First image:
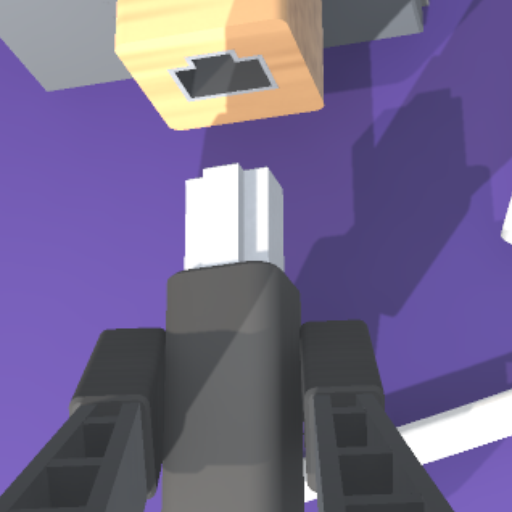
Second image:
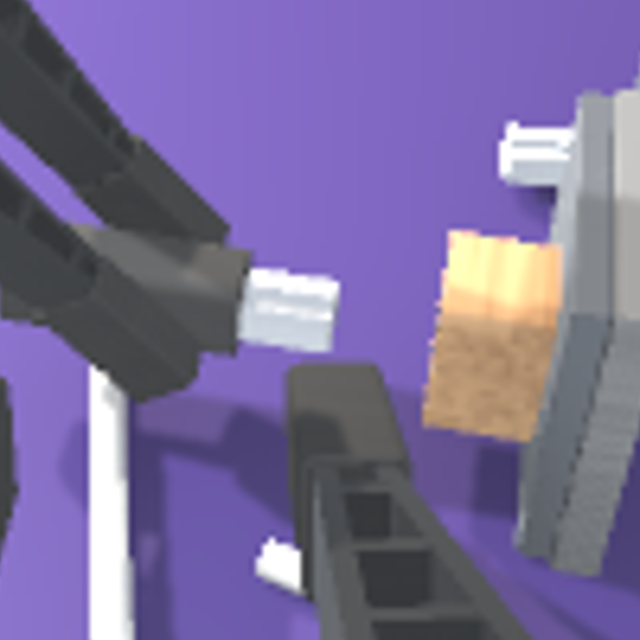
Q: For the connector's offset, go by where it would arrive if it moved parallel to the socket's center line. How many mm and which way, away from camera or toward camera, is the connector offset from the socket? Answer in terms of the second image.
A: 1.4 mm toward the camera.

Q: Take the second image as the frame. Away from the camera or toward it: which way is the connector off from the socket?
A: toward

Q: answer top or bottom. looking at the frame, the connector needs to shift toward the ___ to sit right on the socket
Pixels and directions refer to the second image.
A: top

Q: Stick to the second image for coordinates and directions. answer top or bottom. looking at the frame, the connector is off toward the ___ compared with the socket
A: bottom
